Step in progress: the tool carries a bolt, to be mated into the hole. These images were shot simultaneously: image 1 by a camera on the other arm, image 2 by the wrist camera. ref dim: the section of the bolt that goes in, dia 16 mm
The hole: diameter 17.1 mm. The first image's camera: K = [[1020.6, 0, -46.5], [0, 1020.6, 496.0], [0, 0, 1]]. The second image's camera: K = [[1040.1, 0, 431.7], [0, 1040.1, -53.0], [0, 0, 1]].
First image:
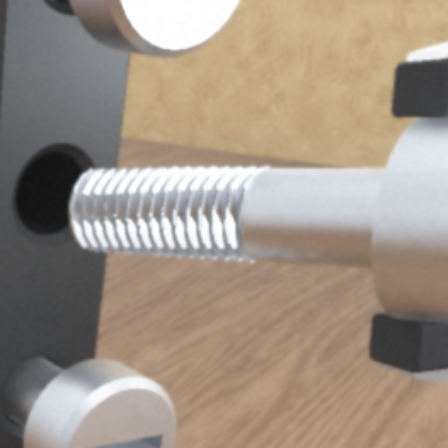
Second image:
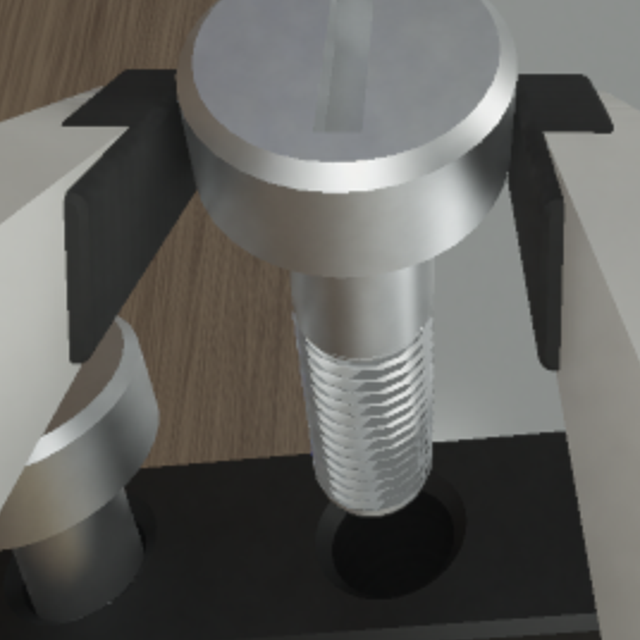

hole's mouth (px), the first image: (56, 196)
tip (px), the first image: (92, 210)
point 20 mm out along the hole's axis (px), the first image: (112, 217)
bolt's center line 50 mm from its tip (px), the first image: (337, 217)
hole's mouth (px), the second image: (390, 528)
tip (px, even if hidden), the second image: (373, 458)
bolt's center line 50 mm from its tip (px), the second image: (358, 222)
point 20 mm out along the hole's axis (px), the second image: (365, 414)
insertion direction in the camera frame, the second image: [0.15, 0.93, 0.33]
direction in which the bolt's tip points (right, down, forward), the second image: [0.00, 0.79, 0.61]
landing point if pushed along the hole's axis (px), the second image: (388, 530)
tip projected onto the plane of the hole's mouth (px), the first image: (57, 197)
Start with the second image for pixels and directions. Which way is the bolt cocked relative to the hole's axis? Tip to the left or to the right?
left
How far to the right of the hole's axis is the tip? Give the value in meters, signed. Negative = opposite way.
-0.0003
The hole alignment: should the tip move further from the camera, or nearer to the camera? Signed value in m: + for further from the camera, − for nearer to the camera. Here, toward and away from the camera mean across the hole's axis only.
0.0002
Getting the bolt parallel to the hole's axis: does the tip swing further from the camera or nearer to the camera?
nearer
